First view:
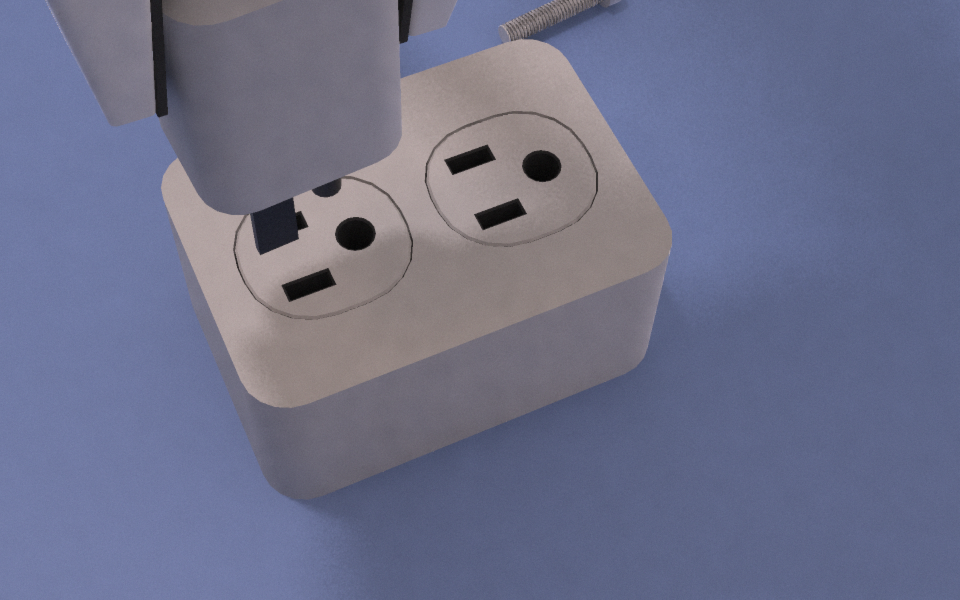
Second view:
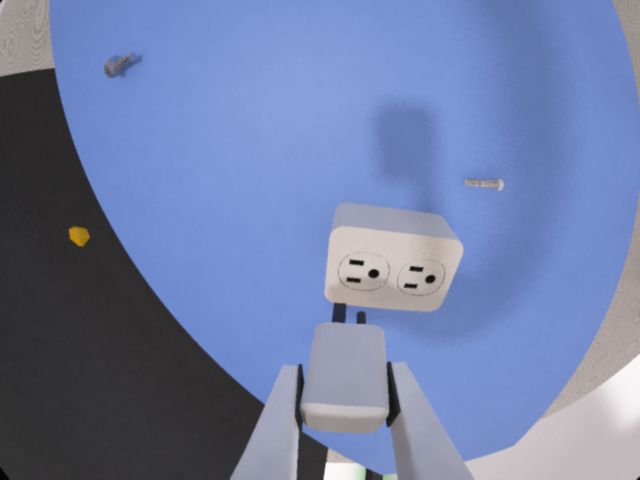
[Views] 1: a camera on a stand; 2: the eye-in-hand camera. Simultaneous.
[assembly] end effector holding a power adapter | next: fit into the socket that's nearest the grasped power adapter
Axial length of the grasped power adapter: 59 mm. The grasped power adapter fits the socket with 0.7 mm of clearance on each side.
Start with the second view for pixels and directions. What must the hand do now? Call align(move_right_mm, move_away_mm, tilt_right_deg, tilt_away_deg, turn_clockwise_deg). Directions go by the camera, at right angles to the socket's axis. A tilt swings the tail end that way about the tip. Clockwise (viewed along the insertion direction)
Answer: align(7.2, -6.5, -1, 1, 4)
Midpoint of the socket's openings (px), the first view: (323, 245)
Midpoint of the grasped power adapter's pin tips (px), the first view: (291, 201)
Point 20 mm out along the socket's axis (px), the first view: (315, 176)
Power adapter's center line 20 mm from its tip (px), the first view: (279, 118)
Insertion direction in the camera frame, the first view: [-0.02, 0.52, 0.86]
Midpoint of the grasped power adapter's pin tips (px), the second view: (349, 313)
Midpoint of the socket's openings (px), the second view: (363, 272)
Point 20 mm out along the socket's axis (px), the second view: (364, 295)
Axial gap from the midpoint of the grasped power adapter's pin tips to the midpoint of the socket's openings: 26.6 mm
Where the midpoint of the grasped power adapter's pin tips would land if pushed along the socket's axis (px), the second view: (351, 281)
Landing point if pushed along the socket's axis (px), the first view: (304, 292)
